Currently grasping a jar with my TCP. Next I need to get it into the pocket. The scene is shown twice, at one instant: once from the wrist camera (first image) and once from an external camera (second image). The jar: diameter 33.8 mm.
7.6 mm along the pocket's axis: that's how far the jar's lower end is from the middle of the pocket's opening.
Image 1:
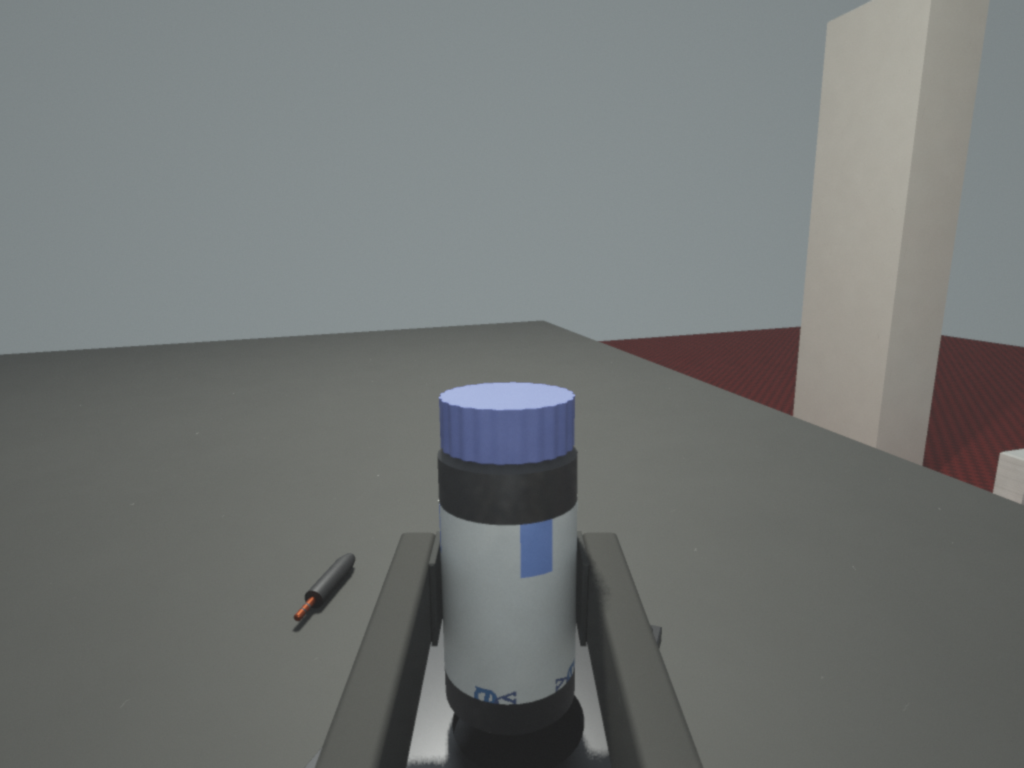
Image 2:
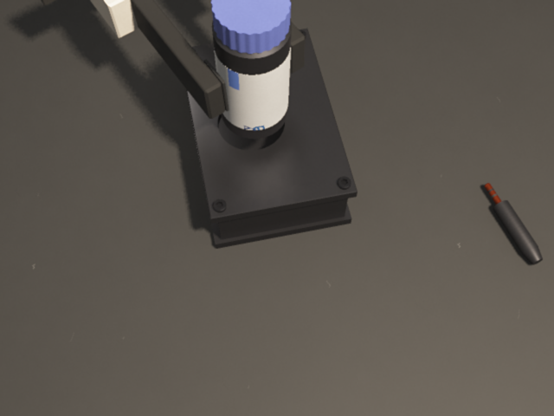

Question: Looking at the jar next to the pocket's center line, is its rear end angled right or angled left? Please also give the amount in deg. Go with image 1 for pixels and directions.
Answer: right, 1°
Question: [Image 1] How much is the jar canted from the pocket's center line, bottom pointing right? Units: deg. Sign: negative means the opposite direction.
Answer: -1
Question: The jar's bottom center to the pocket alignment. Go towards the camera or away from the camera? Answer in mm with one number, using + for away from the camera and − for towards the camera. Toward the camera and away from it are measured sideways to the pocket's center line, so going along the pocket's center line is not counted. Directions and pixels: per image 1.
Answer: -1
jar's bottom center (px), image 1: [510, 691]
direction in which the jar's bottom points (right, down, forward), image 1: [0.01, 0.98, 0.19]
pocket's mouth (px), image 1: [518, 717]
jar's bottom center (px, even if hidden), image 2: [254, 112]
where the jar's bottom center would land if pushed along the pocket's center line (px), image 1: [511, 716]
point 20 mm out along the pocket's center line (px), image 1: [516, 652]
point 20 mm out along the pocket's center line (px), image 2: [250, 98]
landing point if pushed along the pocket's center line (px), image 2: [254, 121]
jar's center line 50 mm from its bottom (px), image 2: [252, 49]
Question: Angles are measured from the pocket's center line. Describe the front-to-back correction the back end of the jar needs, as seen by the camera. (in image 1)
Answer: Leaning toward the camera
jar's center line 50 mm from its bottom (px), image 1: [508, 512]
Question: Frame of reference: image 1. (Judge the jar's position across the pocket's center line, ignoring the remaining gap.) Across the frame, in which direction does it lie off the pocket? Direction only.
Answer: left
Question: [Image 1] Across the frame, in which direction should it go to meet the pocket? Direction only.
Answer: right
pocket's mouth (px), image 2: [251, 122]
